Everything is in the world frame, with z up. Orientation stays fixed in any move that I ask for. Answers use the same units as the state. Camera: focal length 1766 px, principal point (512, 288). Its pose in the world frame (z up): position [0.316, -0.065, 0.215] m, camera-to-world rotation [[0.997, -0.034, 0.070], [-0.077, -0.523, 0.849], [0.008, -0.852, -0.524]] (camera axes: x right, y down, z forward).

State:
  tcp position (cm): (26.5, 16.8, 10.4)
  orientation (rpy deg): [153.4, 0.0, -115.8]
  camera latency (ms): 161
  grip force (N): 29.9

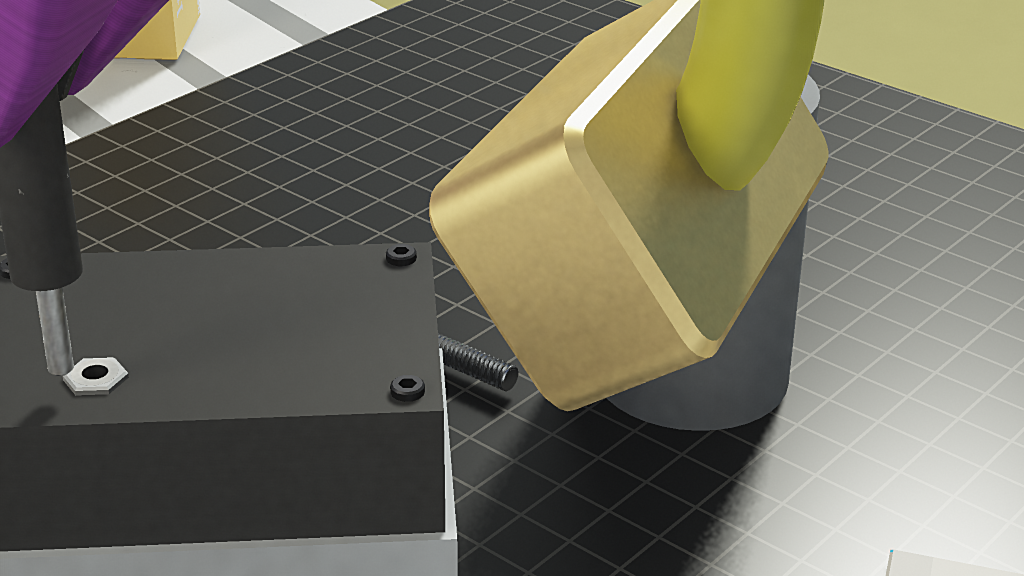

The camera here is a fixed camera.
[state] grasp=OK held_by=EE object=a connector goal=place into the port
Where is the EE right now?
(26.5, 16.8, 10.4)
